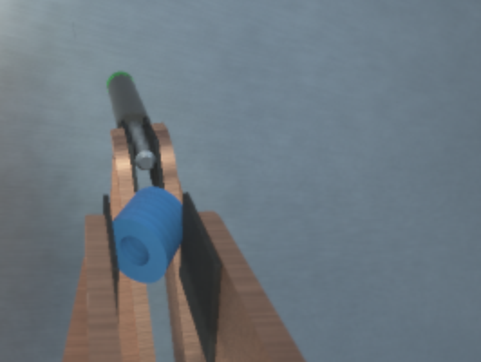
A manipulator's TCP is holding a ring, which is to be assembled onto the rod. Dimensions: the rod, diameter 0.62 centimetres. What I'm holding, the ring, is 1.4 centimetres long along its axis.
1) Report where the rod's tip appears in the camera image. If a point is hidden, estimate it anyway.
(146,162)
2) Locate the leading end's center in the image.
(159,214)
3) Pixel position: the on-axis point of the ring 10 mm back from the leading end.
(142,238)
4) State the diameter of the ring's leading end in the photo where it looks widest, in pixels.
65
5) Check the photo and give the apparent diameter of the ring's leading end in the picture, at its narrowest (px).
47
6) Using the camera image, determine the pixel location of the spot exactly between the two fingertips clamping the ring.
(144,236)
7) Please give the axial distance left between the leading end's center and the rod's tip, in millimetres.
18.6
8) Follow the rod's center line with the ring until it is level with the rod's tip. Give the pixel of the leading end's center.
(146,173)
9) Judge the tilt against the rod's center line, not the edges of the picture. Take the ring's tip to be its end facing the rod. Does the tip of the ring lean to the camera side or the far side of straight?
It leans to the far side, by 11°.
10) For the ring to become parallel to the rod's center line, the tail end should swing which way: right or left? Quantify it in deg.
31° right
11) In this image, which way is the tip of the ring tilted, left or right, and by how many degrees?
Right, 31 degrees
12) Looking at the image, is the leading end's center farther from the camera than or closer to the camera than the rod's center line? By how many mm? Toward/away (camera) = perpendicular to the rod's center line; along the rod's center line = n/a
3.4 mm farther
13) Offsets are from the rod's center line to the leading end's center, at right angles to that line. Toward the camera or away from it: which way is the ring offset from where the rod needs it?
Away
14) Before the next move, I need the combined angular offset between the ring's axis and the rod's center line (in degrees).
33
